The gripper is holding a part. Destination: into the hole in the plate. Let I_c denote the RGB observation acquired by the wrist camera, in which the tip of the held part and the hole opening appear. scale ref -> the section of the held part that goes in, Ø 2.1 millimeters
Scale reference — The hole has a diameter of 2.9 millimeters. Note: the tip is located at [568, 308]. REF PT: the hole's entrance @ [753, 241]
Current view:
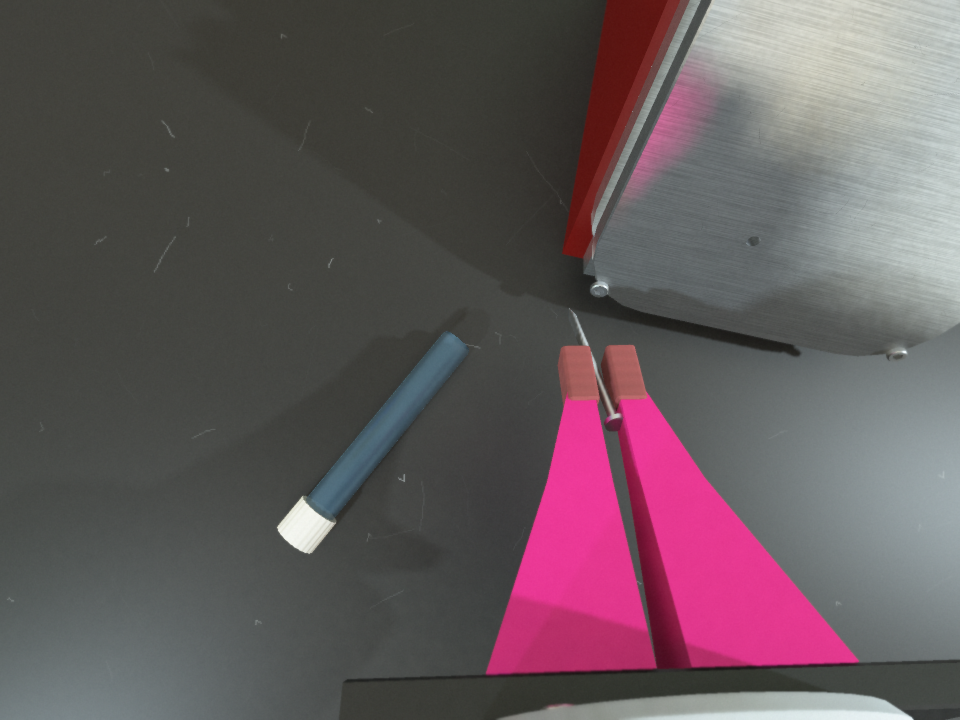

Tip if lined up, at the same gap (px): [760, 266]
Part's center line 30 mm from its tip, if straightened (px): [566, 412]
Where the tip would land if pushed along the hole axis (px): [569, 284]
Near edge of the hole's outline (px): [753, 236]
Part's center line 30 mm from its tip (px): [606, 400]
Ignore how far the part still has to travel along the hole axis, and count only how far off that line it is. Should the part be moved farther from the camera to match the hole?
No
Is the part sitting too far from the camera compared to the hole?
Yes
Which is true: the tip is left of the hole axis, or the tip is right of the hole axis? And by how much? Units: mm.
Left, 42.5 mm
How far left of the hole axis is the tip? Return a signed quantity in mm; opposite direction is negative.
42.5
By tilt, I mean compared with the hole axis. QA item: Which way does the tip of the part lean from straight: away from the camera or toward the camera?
The tip leans 2° away from the camera.
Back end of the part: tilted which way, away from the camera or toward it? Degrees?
Toward the camera, 2°
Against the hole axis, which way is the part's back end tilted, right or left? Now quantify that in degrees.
Right, 17°
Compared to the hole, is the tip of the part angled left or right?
Left.
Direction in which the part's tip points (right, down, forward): [-0.16, -0.71, 0.69]
